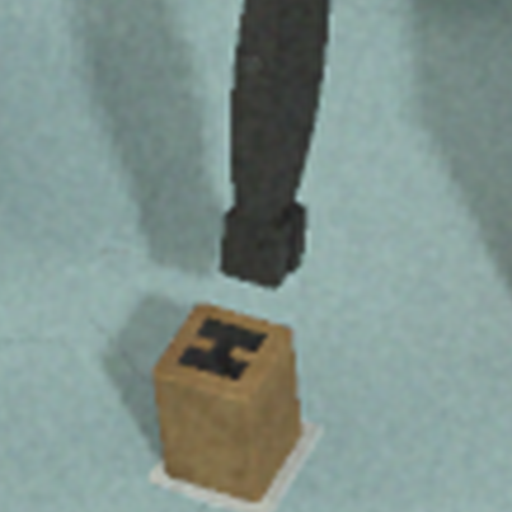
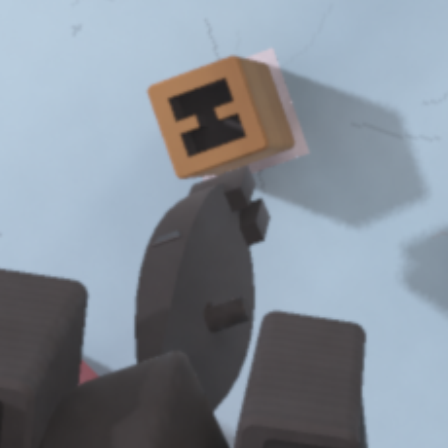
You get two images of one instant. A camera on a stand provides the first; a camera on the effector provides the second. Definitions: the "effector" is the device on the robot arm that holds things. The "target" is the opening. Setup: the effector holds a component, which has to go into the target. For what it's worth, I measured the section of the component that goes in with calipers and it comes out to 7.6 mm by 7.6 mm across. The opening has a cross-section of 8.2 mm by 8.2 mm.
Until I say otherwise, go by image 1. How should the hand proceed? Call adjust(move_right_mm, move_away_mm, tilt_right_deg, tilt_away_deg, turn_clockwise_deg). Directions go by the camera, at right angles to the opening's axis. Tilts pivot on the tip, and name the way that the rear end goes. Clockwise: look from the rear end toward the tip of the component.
adjust(-5.6, -9.7, -10, -17, 0)
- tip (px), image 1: x=260, y=270
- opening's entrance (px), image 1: x=222, y=349
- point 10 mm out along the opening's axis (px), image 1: x=215, y=289
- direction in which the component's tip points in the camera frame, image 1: [-0.11, 0.93, 0.36]
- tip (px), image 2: x=232, y=199
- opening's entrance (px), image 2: x=206, y=117
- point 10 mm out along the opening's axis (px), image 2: x=186, y=116
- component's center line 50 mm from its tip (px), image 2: x=167, y=391
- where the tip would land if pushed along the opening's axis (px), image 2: x=236, y=198
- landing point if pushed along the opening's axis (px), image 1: x=262, y=285
